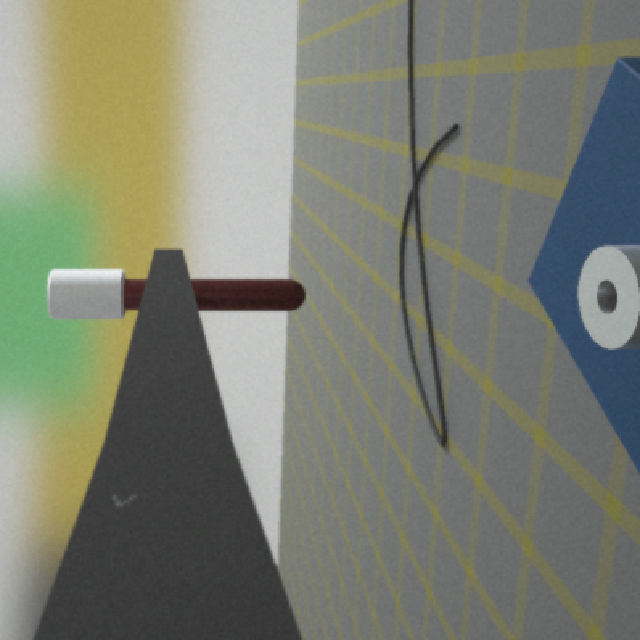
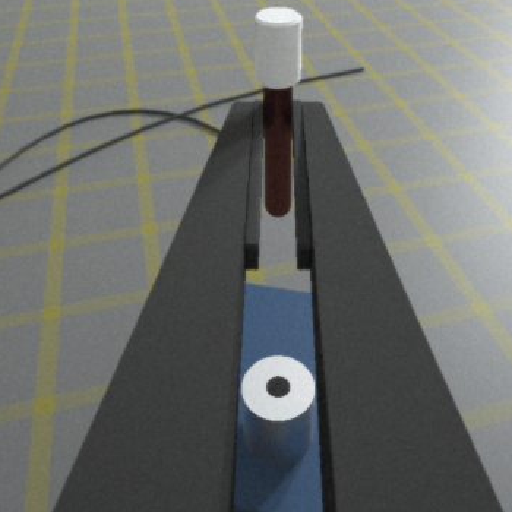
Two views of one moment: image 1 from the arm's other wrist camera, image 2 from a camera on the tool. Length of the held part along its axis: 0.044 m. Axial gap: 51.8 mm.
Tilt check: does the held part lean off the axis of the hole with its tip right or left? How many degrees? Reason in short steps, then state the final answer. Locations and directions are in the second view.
Tip at [277, 214]
30 mm back along its center line: [277, 86]
If it were straight, that would be at [277, 85]
The difference has a component of 0.1 px right
At about 5.32 px/mm, that's 0.1 / 5.32 = 0.0 mm
Its back end leans asin(0.0 / 30) = 0° that way
Answer: 0°
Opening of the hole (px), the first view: [606, 297]
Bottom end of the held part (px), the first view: [305, 294]
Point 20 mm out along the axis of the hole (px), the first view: [489, 295]
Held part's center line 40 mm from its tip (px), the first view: [75, 294]
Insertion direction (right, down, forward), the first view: [1.00, 0.01, -0.02]
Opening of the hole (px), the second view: [278, 386]
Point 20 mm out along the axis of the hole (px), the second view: [278, 326]
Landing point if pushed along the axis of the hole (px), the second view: [277, 387]
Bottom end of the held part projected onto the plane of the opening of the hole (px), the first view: [607, 297]

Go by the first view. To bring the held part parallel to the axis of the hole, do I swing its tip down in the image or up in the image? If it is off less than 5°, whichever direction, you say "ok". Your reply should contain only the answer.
ok

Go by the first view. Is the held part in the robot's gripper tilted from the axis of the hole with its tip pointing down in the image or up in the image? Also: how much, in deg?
0°
